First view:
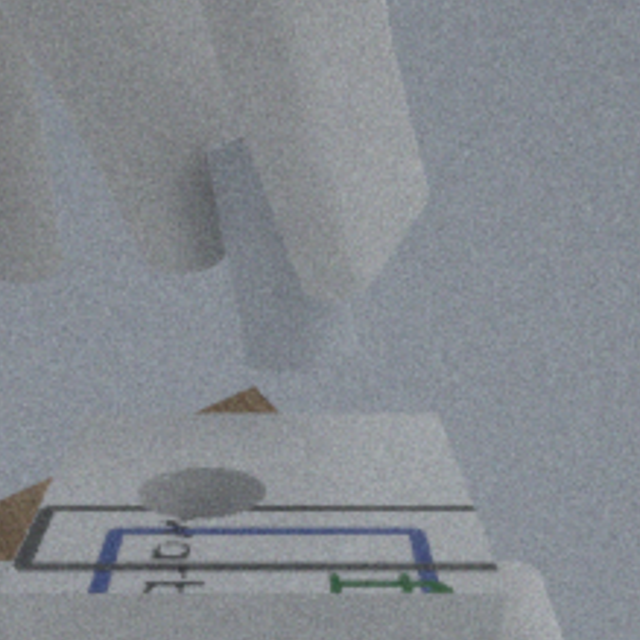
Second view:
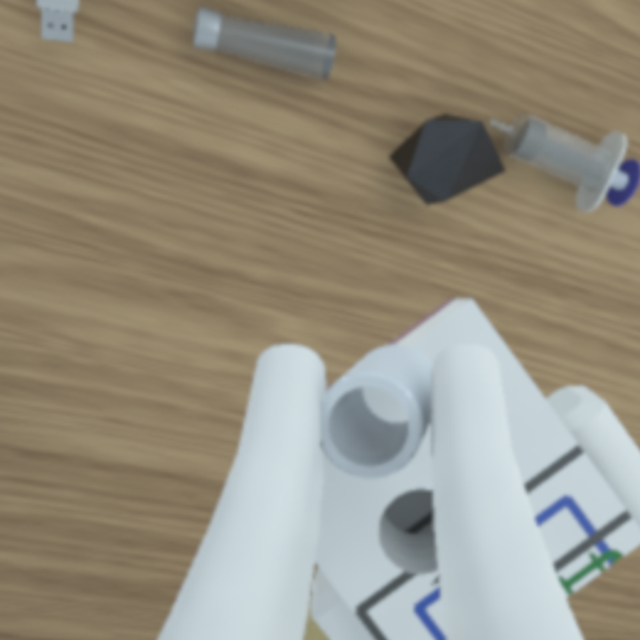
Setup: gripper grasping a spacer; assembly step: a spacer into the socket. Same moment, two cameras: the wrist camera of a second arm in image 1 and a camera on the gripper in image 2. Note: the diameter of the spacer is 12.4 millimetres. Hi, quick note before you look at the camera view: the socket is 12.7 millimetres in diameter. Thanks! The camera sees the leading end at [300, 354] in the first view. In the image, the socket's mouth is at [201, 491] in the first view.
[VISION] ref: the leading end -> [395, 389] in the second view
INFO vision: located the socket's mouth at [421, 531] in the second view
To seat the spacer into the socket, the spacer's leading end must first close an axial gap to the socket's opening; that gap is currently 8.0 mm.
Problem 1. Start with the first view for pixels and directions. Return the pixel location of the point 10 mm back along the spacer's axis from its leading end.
[285, 262]
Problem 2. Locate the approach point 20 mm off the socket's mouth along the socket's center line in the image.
[193, 285]
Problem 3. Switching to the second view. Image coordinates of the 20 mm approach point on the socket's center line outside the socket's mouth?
[425, 572]
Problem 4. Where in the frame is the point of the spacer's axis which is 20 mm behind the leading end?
[372, 421]
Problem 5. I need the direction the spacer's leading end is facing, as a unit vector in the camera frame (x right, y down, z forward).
[0.13, -0.13, 0.98]
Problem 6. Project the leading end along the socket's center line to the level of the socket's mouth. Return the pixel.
[395, 384]
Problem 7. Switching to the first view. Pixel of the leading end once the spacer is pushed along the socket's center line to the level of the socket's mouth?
[299, 422]
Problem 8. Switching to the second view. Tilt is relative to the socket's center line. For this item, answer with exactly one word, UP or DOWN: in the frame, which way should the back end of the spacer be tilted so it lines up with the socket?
UP
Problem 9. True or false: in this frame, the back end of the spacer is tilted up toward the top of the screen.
False
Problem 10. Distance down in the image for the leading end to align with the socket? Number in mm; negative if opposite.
22
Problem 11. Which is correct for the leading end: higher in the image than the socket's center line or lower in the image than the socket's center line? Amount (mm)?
Higher, 22 mm
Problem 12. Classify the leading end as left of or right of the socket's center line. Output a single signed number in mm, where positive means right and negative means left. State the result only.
-4
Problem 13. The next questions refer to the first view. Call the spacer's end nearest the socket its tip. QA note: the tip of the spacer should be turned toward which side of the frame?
Left
